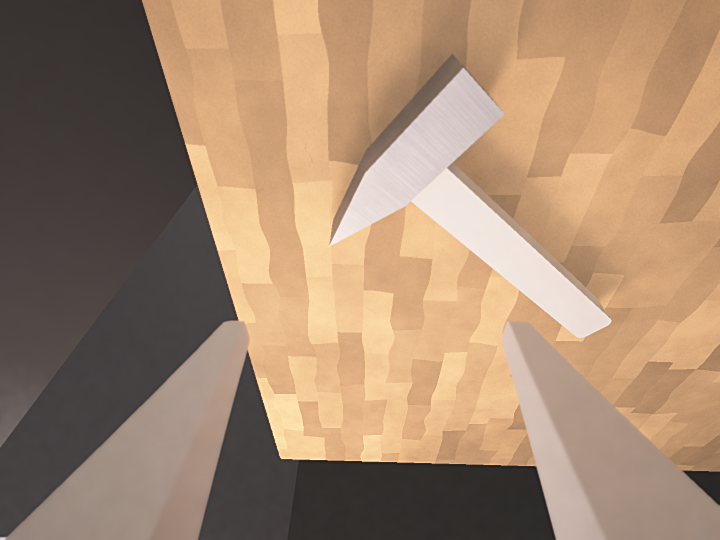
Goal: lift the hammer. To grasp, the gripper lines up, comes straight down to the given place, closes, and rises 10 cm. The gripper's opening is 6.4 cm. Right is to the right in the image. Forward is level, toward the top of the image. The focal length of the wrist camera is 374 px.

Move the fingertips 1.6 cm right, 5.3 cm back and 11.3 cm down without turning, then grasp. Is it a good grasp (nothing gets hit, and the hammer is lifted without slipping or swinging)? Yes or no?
No
